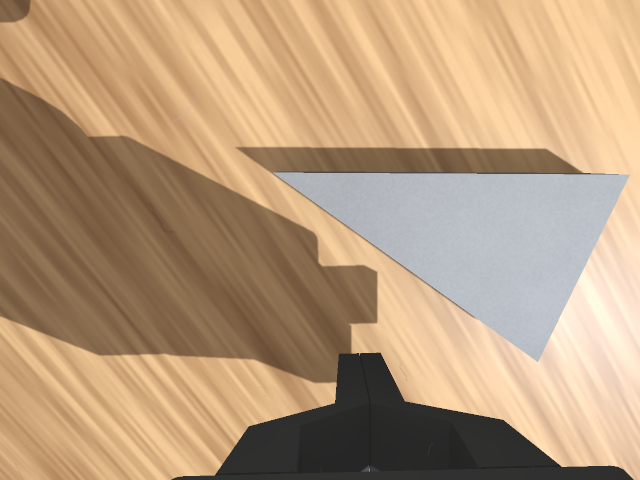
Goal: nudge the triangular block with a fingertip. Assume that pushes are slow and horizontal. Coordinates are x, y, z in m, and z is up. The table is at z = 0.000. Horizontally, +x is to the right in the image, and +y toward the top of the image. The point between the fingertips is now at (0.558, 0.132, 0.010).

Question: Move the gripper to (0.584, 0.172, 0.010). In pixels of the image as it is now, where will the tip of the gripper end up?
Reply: (460, 250)

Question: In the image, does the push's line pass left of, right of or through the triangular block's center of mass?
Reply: Through it

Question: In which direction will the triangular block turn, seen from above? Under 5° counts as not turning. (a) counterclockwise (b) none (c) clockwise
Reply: b
